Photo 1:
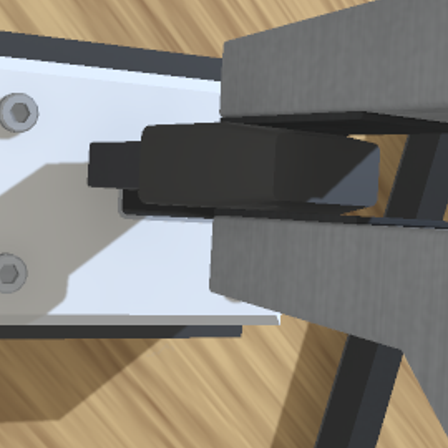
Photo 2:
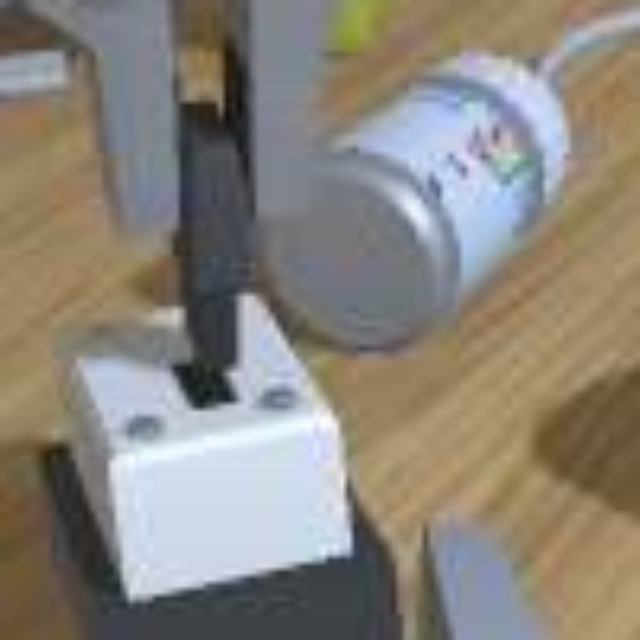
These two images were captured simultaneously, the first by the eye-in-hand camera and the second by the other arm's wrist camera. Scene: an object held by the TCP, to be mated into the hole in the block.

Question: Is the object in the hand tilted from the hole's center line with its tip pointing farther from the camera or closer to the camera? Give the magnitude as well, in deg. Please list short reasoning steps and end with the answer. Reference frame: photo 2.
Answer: If it were straight, the object would be seen about 65° from end-on
It's seen about 56° from end-on
Its back end leans 65 - 56 = 9° closer to the camera, so its tip points farther from the camera
So: farther, 9°
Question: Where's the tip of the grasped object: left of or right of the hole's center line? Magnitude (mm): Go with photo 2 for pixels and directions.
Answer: right, 1.3 mm
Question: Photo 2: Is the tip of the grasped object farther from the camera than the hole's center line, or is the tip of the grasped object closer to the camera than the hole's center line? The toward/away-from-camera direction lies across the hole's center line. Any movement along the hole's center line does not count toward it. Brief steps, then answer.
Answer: Photo 2: tip at [210, 345], hole at [204, 383]
Photo 1: tip at [138, 168], hole at [178, 192]
Let g be the gap along the axis, d the offset away from photo 2's camera, and s the offset to the right in photo 2
s ≈ 1.3 mm
In photo 2 it looks 4.4 mm out along the axis: 0.9 g + 0.44 d = 4.4
In photo 1 it looks -4.4 mm out along the axis: 0.42 g - 0.9 d + 0.1 s = -4.4
Solving: g = 2.0 mm, d = 6.0 mm
So: farther
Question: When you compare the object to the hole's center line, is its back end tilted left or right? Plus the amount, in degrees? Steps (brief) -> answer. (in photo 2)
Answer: Tip at [210, 345]
30 mm back along its center line: [201, 124]
If it were straight, that would be at [182, 111]
The difference has a component of 17.5 px right
At about 8.75 px/mm, that's 17.5 / 8.75 = 2.0 mm
Its back end leans asin(2.0 / 30) = 4° that way, so its tip points left
So: right, 4°
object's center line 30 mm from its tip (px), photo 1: [327, 170]
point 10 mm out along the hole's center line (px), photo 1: [219, 198]
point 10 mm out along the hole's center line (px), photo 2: [194, 306]
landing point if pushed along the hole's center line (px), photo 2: [212, 360]
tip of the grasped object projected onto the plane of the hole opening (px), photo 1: [131, 167]
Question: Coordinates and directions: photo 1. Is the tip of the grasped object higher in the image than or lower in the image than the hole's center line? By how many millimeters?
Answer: higher, 2.1 mm
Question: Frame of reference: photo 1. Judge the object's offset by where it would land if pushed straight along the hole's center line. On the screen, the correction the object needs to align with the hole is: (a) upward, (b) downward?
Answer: (b) downward
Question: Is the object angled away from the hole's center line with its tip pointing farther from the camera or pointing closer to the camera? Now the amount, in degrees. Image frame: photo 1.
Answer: closer, 9°
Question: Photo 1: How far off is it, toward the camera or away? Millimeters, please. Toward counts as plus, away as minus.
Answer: +5.7 mm
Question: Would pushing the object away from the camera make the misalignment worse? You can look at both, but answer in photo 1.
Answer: No
